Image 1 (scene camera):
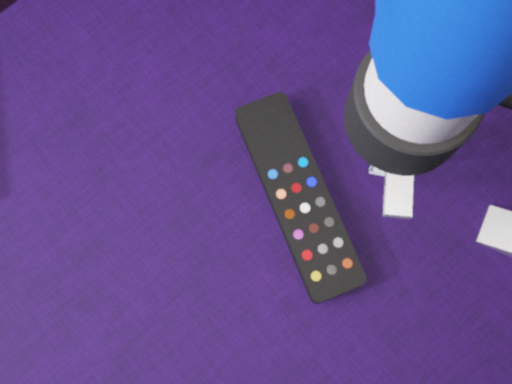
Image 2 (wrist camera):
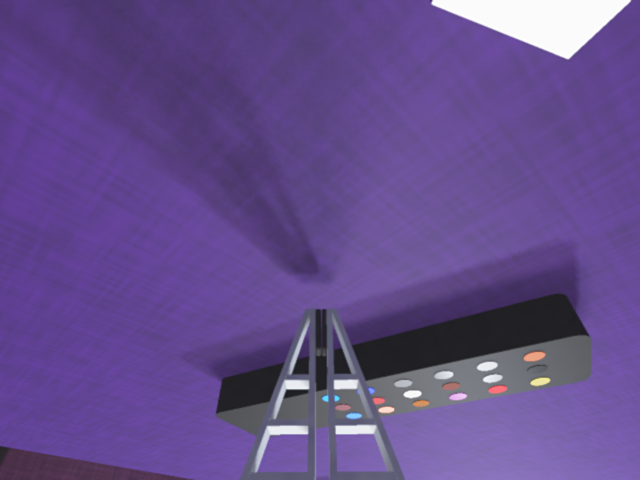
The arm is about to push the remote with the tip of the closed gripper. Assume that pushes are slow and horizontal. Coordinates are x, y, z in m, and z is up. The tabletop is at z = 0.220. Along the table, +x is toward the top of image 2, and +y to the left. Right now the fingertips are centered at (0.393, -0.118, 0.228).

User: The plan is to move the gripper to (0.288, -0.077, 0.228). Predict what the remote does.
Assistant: It slides, and turns counterclockwise by about 20° (seen from above).

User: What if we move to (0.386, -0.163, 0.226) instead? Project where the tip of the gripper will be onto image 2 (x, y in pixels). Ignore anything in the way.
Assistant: (446, 318)
